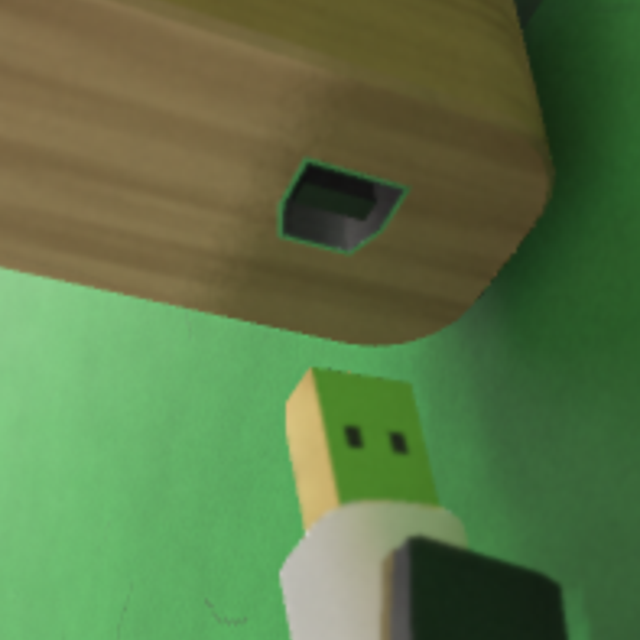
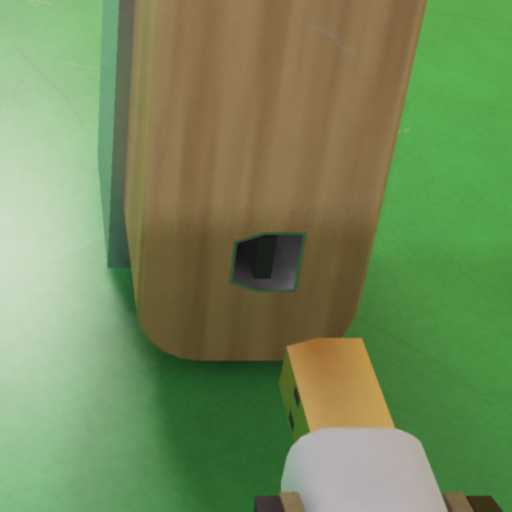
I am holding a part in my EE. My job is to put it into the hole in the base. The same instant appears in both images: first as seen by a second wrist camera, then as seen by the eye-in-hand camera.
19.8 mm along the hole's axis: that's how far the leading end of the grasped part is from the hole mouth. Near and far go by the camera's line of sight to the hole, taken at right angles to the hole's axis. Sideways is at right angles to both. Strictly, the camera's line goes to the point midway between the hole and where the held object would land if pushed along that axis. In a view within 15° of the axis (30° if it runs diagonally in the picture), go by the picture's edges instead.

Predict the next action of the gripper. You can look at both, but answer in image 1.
Swing the part's tail end 3° left, pivoting on its tip. Move the part 2.0 mm right and 2.3 mm to the far side. Then push it straight in.

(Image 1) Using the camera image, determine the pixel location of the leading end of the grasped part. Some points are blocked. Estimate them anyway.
(339, 402)

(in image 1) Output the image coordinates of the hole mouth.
(336, 210)

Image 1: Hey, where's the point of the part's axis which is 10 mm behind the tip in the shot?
(364, 521)

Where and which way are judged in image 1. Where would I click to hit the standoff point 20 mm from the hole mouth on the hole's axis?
(370, 419)

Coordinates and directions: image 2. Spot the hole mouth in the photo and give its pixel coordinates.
(266, 262)

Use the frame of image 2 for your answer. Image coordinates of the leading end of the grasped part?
(317, 363)

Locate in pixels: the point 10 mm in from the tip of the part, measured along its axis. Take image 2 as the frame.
(343, 446)

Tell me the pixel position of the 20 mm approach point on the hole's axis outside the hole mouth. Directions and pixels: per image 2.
(305, 386)

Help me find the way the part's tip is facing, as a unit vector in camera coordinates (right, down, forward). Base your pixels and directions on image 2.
[0.00, -0.55, 0.83]

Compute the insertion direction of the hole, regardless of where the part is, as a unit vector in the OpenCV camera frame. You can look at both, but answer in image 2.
[0.00, -0.51, 0.86]

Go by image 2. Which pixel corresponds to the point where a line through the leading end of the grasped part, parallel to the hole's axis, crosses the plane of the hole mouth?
(276, 243)

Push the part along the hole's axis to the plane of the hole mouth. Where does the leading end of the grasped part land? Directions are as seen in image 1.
(307, 192)
